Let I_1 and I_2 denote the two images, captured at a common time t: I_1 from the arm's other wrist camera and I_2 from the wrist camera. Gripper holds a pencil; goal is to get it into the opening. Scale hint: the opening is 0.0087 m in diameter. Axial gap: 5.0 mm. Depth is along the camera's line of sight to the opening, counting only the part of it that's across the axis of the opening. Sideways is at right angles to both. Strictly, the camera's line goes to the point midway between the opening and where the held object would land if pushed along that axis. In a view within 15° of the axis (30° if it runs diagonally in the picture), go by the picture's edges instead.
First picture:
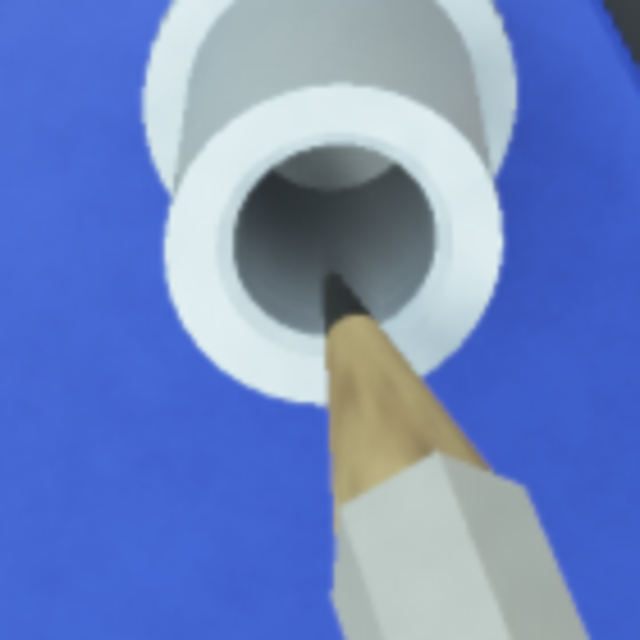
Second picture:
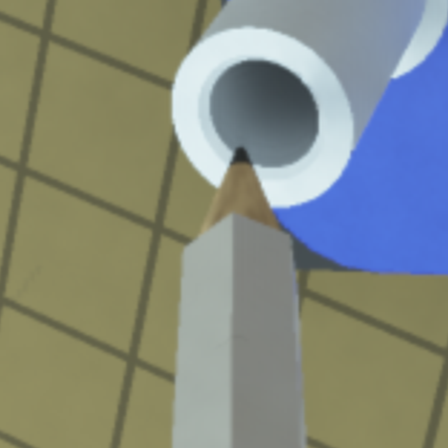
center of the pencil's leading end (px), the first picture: [331, 280]
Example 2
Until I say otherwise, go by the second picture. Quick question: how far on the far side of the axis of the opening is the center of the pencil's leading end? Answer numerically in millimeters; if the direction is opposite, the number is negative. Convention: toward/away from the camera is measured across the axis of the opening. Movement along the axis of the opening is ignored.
0.2
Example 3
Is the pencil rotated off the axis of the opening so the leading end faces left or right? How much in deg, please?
left, 13°
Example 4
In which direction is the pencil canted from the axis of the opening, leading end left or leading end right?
left
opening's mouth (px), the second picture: [261, 117]
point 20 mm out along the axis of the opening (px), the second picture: [173, 258]
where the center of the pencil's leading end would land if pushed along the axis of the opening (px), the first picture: [331, 246]
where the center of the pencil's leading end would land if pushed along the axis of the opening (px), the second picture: [260, 120]
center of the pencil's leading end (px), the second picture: [240, 151]
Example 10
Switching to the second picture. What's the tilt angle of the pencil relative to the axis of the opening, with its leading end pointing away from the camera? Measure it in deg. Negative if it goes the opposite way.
13
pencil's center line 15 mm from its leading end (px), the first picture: [408, 487]
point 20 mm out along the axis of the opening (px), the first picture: [338, 401]
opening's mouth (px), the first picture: [335, 245]
